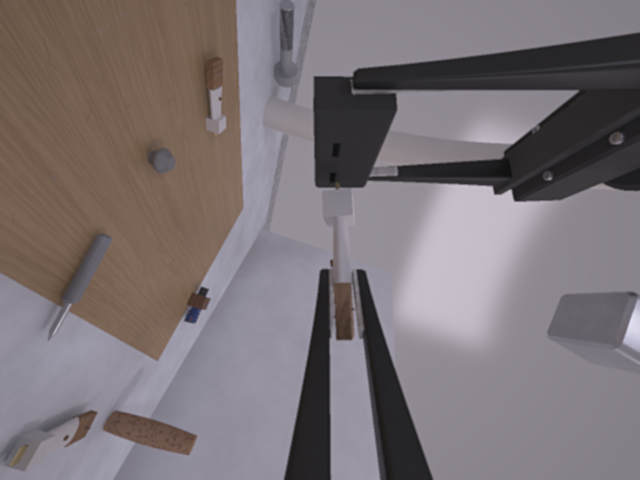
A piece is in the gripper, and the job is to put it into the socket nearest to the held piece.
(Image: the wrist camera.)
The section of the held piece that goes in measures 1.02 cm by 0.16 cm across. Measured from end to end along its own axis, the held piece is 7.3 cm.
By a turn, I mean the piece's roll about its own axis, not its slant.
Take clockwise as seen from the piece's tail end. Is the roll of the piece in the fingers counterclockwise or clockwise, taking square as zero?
counterclockwise
